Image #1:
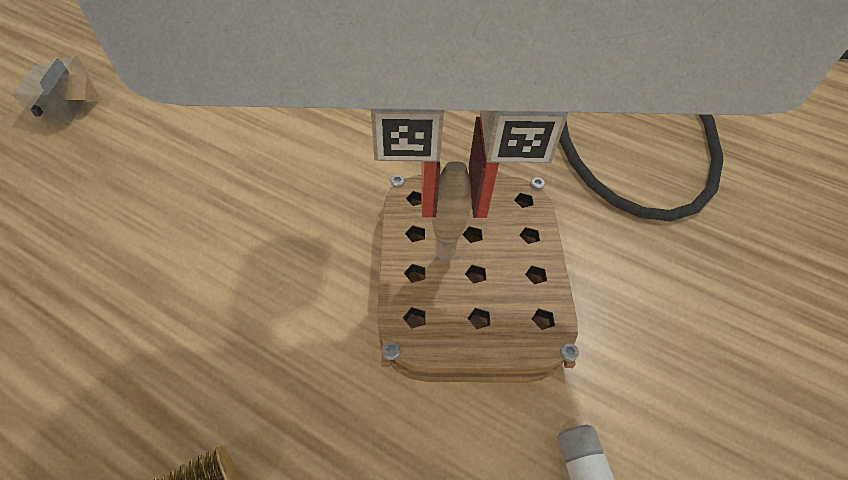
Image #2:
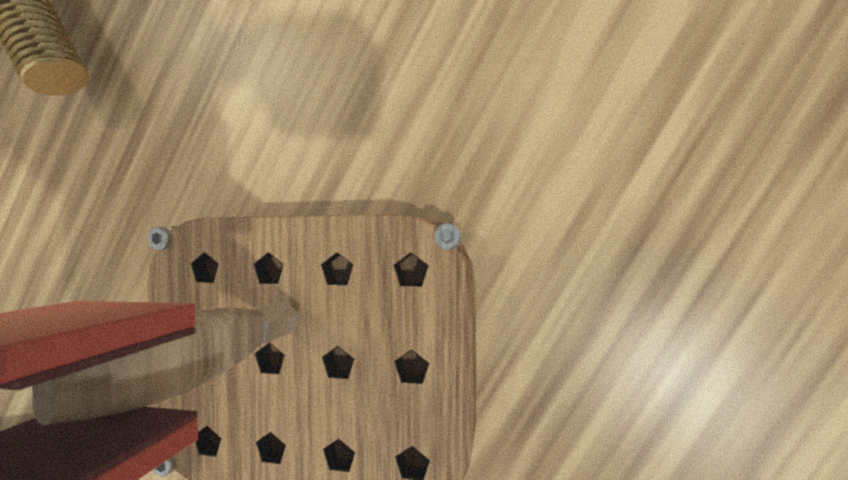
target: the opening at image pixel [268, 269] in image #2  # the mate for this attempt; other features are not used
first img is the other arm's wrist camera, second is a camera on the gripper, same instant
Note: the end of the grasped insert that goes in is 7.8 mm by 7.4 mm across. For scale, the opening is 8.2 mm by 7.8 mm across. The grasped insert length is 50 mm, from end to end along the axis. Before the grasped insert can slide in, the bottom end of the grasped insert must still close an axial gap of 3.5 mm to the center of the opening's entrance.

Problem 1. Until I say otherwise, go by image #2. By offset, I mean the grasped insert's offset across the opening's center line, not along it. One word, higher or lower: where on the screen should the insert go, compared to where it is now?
higher

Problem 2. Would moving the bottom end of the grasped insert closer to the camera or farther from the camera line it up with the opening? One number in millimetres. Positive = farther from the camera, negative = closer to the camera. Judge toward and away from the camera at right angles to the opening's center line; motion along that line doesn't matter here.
4

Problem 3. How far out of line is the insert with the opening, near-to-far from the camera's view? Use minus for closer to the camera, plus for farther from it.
-4 mm

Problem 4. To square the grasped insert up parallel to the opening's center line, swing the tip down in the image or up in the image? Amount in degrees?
1° up

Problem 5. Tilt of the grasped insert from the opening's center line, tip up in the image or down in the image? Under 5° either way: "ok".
ok

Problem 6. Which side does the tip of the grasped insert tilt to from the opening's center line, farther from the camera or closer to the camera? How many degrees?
3° closer

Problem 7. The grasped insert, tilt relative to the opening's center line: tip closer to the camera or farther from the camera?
Closer
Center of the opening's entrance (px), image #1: (415, 273)
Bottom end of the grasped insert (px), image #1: (445, 253)
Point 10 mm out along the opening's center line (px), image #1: (416, 258)
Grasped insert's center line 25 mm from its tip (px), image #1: (450, 215)
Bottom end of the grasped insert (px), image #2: (285, 317)
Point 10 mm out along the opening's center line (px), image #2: (243, 273)
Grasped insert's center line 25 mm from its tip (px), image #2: (205, 344)
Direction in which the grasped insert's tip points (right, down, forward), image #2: [0.25, -0.01, 0.97]
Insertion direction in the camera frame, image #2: [0.19, -0.01, 0.98]
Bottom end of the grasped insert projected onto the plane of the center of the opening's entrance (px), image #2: (293, 314)
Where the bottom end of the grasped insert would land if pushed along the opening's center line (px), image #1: (444, 258)

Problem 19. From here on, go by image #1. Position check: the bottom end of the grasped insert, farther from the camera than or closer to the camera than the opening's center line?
Farther

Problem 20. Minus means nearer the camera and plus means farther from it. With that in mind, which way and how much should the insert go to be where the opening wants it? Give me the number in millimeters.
-8 mm
